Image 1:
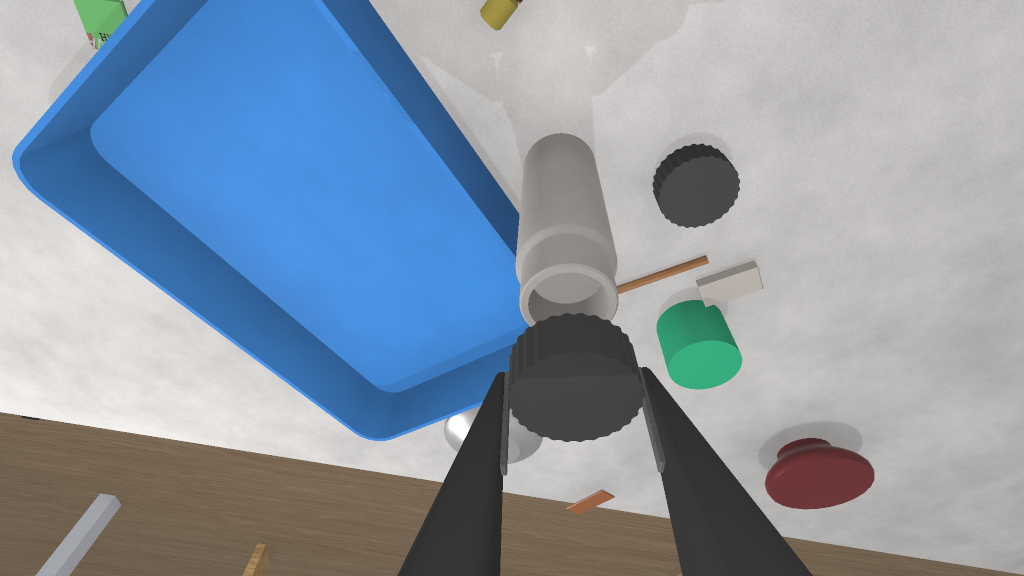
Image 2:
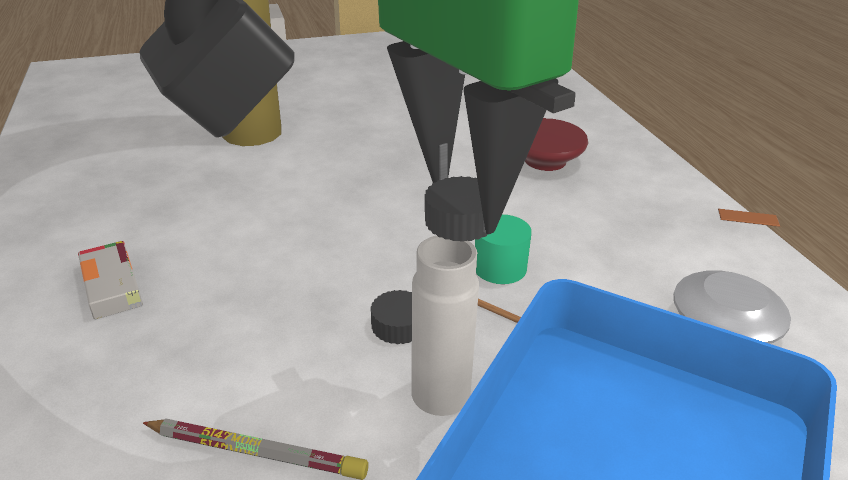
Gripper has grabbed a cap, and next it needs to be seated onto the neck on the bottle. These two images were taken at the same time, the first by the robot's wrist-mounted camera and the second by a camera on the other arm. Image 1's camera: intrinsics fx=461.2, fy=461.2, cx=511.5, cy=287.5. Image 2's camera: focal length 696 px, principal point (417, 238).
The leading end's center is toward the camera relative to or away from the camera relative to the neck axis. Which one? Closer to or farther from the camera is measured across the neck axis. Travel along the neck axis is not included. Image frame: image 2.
Away
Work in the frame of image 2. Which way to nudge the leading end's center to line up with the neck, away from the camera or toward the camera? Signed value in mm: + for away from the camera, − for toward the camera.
-4.6
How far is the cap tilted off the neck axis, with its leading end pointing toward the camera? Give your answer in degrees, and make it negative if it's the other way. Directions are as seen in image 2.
0
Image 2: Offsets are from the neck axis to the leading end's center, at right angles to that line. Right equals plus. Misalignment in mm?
6.0 mm
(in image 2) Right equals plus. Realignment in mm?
-6.0 mm
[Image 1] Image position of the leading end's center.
(571, 360)
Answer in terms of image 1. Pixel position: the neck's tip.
(568, 305)
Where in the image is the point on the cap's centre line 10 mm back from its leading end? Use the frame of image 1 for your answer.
(574, 388)
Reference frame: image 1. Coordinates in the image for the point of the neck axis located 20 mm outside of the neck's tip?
(572, 355)
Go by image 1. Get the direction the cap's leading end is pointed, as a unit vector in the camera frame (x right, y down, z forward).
[0.03, -0.59, 0.81]
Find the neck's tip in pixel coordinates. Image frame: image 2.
(447, 251)
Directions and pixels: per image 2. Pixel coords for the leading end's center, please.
(461, 220)
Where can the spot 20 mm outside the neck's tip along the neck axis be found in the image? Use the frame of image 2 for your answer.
(448, 215)
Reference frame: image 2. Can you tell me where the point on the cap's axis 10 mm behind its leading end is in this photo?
(461, 202)
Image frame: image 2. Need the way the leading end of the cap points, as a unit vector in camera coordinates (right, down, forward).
[0.02, 0.82, 0.57]
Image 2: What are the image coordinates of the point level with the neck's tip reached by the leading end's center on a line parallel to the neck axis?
(459, 246)
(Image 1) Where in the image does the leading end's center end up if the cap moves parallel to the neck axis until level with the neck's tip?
(569, 324)
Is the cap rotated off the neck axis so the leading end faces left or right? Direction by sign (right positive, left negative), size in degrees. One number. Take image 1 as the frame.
-2
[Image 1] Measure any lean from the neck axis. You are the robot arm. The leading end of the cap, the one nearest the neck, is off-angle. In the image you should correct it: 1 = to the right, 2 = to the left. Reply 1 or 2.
1
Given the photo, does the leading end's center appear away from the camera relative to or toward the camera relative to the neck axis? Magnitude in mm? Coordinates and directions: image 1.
7.6 mm away
